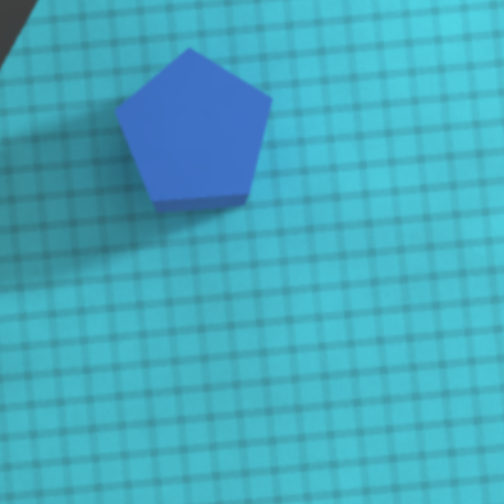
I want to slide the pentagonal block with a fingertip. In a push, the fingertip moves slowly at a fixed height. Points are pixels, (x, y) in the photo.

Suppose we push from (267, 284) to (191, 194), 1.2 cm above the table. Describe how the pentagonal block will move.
It slides, and turns clockwise by about 20° (seen from above).
